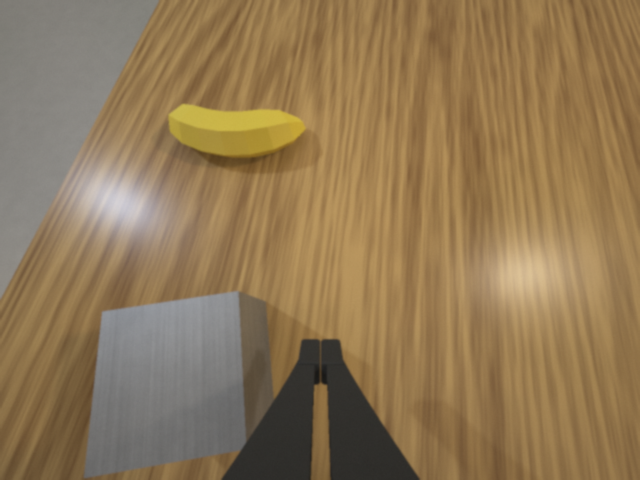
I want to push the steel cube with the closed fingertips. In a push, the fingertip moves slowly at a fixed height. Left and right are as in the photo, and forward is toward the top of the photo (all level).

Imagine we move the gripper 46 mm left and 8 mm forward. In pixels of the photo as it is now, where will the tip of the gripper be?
(222, 329)

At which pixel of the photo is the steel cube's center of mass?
(201, 363)

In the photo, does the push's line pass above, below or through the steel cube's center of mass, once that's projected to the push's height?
Above it

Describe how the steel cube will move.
It slides, and turns counterclockwise by about 15° (seen from above).

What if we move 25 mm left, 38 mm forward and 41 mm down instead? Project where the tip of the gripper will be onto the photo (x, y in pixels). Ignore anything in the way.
(282, 280)

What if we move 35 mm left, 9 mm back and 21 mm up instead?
(226, 380)

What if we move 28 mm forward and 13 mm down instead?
(320, 290)

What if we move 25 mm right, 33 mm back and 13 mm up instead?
(388, 450)
